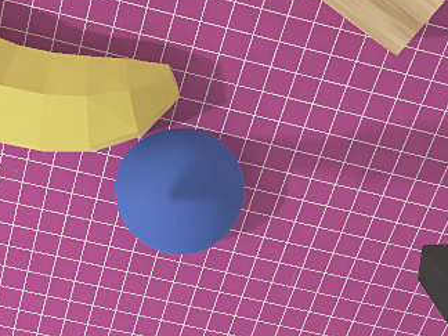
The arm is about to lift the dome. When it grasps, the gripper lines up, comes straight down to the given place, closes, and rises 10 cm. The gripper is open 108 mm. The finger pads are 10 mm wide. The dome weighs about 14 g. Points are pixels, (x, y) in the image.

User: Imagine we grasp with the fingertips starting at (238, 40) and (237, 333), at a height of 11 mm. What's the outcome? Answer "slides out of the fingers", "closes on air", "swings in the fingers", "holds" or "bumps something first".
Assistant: slides out of the fingers
